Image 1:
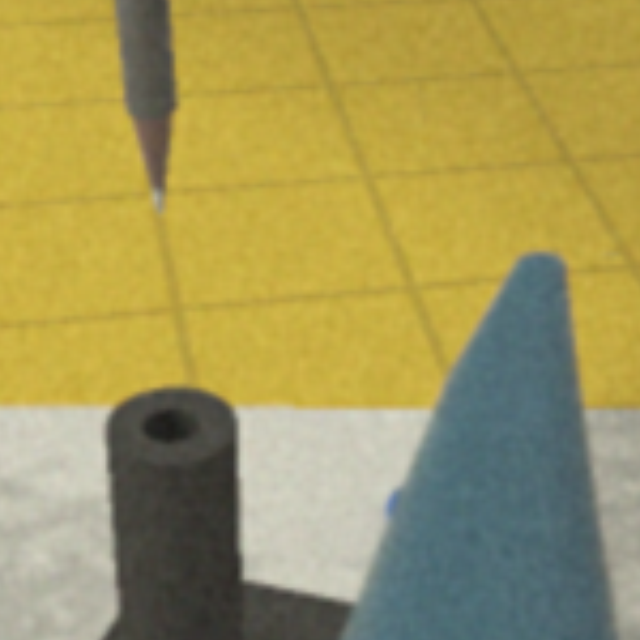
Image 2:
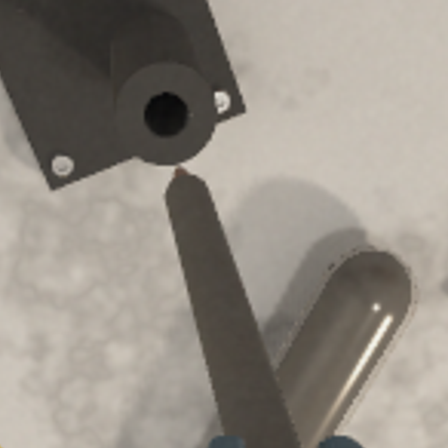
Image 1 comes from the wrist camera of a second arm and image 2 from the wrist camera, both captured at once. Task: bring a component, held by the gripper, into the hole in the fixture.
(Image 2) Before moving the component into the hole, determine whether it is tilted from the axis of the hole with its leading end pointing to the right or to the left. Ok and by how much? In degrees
Left, 1°
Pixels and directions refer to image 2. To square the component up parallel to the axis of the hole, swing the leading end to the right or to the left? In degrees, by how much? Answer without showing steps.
Right, 1°
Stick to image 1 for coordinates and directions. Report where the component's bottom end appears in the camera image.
(160,211)
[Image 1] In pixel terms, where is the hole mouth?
(171,424)
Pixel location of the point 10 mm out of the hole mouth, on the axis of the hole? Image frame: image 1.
(168,370)
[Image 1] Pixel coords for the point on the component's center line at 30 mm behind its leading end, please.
(143,17)
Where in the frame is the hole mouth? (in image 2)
(166,115)
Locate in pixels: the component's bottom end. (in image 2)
(178,166)
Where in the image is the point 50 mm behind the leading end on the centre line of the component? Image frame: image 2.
(210,272)
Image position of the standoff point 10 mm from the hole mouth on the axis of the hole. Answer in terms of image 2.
(168,127)
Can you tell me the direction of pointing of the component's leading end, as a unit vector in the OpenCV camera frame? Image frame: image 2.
[-0.05, -0.47, 0.88]
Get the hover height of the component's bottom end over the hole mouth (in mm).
37.4 mm
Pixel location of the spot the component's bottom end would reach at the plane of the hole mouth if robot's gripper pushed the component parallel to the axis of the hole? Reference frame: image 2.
(166,114)
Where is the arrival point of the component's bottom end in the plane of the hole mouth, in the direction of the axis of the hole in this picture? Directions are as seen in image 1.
(171,424)
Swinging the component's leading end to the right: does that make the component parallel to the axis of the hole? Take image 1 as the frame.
No
